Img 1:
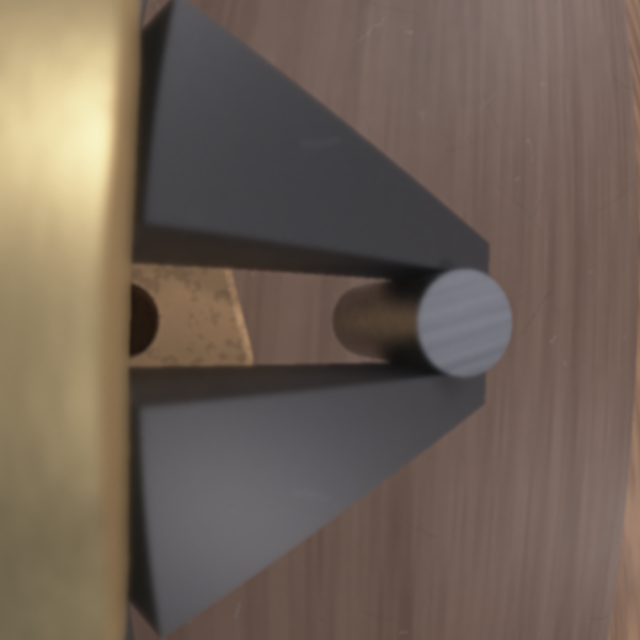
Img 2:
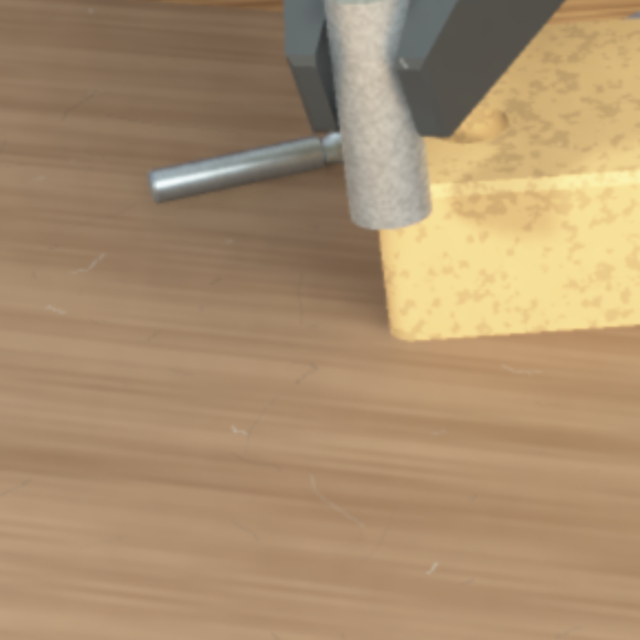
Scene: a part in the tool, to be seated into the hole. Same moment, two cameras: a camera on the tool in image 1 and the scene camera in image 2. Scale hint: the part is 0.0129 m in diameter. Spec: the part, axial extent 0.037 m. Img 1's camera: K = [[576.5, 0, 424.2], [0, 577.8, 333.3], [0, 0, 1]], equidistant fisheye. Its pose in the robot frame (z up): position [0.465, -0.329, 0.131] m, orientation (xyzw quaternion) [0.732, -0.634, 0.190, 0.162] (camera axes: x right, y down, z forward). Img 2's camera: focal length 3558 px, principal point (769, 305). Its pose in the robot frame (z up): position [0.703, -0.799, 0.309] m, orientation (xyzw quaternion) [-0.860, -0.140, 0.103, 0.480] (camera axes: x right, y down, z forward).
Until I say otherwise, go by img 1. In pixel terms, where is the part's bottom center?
(366, 320)

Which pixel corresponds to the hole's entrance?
(122, 320)

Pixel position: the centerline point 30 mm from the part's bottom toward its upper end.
(440, 322)

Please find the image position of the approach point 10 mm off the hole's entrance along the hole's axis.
(121, 318)

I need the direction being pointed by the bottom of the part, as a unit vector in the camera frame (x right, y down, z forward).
[-0.41, -0.03, 0.91]

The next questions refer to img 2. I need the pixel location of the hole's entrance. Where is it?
(469, 124)

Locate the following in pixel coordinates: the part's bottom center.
(391, 212)

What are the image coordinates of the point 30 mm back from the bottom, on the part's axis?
(370, 34)

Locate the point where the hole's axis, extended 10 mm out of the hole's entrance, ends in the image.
(464, 71)

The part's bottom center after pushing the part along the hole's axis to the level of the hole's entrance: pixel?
(396, 253)

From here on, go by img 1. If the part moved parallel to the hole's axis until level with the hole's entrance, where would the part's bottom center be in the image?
(351, 321)

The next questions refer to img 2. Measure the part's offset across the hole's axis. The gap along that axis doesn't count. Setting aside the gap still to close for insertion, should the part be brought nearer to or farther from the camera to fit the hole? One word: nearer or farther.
farther

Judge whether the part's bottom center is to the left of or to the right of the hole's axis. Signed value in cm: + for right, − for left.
-1.39

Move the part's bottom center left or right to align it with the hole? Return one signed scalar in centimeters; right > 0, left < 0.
+1.39

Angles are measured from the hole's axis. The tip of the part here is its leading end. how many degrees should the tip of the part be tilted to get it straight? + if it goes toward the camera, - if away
-5°

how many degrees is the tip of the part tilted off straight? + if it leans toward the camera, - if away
+5°

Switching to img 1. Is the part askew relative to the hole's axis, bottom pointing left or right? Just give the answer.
right
